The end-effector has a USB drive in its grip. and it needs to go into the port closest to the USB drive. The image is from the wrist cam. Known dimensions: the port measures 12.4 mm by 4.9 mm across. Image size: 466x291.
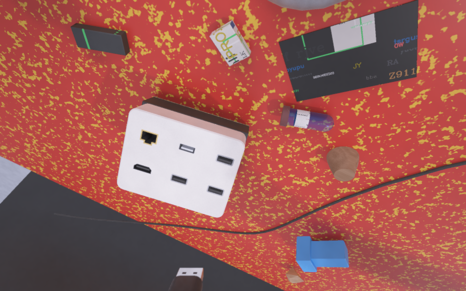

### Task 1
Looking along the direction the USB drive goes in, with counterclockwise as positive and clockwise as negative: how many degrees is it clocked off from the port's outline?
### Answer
17°

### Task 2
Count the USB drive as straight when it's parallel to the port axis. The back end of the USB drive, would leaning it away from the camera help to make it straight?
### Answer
Yes

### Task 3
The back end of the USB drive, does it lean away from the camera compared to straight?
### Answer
No
